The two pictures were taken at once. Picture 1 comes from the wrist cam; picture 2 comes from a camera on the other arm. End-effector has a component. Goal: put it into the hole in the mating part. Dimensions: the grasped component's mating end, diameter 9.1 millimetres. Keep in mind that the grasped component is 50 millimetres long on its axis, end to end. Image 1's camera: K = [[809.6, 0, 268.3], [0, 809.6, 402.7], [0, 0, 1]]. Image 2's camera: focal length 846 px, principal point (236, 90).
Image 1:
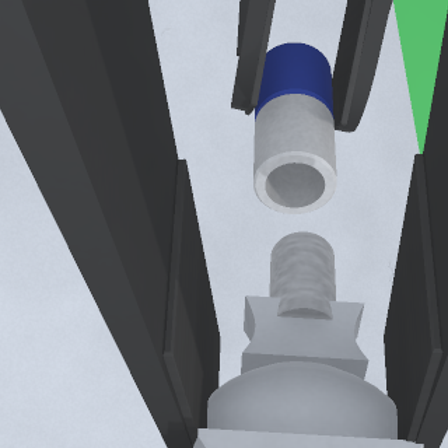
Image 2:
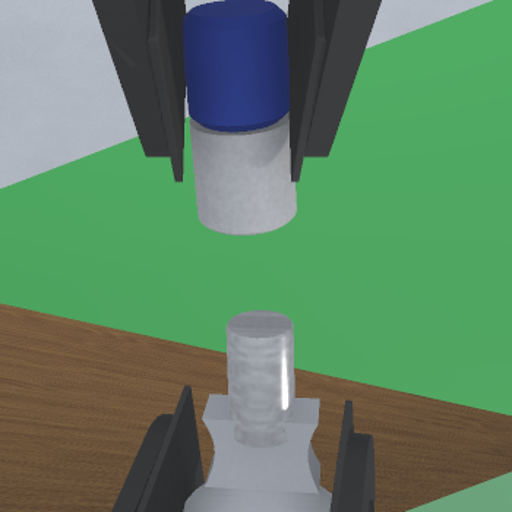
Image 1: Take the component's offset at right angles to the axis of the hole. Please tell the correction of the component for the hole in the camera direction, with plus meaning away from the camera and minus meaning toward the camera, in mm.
+1.4 mm
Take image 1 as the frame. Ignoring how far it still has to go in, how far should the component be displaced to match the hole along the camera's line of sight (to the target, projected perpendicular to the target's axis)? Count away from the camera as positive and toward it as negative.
+1.4 mm
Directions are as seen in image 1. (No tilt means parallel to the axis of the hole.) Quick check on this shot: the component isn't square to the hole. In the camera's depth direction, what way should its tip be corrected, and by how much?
Toward the camera, 8°
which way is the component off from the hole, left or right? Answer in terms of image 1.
right
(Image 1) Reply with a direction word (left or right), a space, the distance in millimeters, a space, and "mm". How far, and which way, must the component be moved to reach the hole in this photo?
left 1.0 mm
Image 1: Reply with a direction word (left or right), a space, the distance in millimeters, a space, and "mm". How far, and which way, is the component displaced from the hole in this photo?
right 1.0 mm
